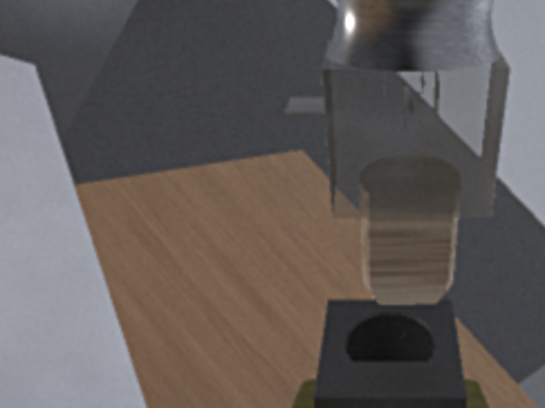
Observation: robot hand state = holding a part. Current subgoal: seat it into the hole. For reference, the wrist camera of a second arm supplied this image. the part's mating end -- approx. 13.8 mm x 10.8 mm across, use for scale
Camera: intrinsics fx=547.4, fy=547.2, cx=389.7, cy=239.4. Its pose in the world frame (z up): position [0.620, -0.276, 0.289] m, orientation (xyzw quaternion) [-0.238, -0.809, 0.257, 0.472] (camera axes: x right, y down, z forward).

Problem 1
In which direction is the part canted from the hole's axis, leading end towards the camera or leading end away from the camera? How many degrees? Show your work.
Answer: If it were straight, the part would be seen about 51° from end-on
It's seen about 49° from end-on
Its back end leans 51 - 49 = 2° towards the camera, so its leading end points away from the camera
So: Away, 2 deg

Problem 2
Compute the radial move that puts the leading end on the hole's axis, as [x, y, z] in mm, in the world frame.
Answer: [1.2, -1.7, -1.7]

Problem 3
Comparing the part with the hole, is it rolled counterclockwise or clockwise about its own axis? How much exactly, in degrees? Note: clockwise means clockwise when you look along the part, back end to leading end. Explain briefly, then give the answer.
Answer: Across its leading end, its midline runs from (374, 292) to (439, 291)
Matched to the hole, that would run from (374, 291) to (439, 291)
So it's rolled about 1° counterclockwise
So: Counterclockwise, 1 deg

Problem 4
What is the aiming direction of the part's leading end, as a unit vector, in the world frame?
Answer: [-0.40, 0.50, -0.77]

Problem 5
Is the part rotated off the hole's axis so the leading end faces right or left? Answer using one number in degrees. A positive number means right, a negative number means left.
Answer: 0

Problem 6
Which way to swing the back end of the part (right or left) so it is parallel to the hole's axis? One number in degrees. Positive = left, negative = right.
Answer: 0

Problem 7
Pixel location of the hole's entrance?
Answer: (390, 341)

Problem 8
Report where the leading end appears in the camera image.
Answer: (407, 291)

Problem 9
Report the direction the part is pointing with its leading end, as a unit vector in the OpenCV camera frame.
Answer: [0.00, 0.82, 0.58]

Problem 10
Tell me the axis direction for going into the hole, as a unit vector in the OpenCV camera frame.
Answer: [0.00, 0.84, 0.55]

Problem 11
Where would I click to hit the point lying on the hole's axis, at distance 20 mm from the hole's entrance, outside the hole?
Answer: (390, 242)

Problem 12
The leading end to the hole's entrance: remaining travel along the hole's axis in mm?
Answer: 10.7 mm

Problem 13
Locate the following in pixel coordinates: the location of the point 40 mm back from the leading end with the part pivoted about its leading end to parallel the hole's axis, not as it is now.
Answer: (413, 24)

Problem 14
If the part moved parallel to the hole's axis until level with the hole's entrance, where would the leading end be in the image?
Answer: (406, 341)
